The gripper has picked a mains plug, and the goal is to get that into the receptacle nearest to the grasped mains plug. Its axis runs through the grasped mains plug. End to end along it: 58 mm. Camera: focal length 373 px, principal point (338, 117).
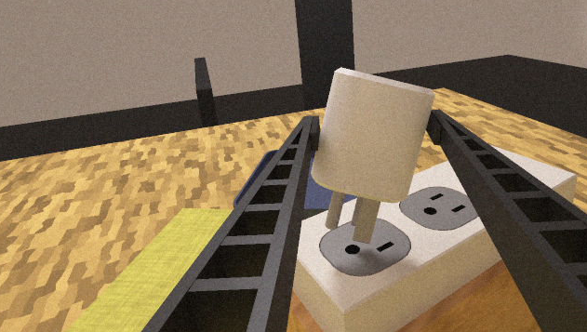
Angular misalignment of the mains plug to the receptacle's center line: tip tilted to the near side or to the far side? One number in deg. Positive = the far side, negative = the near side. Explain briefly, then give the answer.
If it were straight, the mains plug would be seen about 54° from end-on
It's seen about 66° from end-on
Its top leans 66 - 54 = 12° to the far side, so its tip points to the near side
Answer: -12
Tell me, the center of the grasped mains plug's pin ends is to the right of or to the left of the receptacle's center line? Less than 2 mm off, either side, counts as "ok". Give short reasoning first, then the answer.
Tip at (346, 230), receptacle at (364, 243)
Gap along the axis ≈ 10.0 mm
Pushed straight in, it lands at (347, 252)
Its miss has a component of 17.7 px left
Scale that way ≈ 2.59 px/mm
Offset = 17.7 / 2.59 = 6.8 mm
Answer: left
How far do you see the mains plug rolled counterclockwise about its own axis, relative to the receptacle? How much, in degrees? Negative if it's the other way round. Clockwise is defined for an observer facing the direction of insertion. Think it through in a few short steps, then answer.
Across its tip, its midline runs from (324, 226) to (367, 235)
Matched to the receptacle, that would run from (328, 232) to (363, 229)
So it's rolled about 33° clockwise
Answer: -33
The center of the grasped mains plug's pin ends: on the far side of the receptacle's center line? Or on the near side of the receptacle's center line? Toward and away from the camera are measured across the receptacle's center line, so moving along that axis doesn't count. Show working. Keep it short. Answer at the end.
Tip at (346, 230), receptacle at (364, 243)
Gap along the axis ≈ 10.0 mm
Pushed straight in, it lands at (347, 252)
Its miss has a component of 8.8 px to the near side
Scale that way ≈ 1.7 px/mm
Offset = 8.8 / 1.7 = 5.2 mm
Answer: near side
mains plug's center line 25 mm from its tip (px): (362, 167)
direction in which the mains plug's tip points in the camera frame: [-0.23, 0.96, 0.13]
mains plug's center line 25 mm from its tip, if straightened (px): (342, 170)
